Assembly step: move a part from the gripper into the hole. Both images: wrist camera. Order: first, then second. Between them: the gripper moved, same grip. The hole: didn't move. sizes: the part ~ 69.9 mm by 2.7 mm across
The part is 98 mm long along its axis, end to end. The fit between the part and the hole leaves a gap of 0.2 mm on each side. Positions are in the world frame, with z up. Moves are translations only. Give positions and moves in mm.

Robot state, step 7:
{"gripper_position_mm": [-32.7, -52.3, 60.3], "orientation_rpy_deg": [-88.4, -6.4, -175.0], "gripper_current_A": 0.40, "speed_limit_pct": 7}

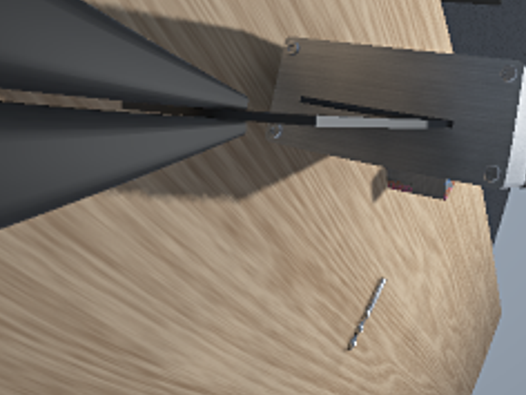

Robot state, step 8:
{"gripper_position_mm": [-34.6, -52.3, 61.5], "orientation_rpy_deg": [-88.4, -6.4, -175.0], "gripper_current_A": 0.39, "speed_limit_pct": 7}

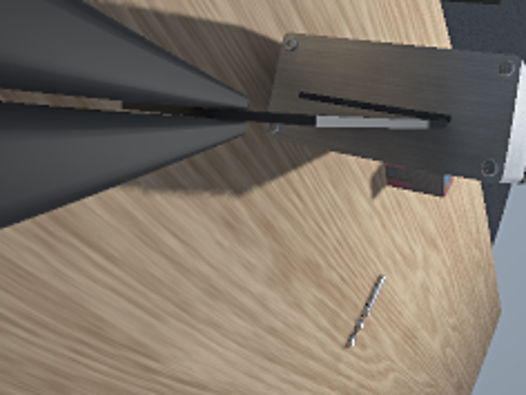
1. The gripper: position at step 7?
[-32.7, -52.3, 60.3]
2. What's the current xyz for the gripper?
[-34.6, -52.3, 61.5]
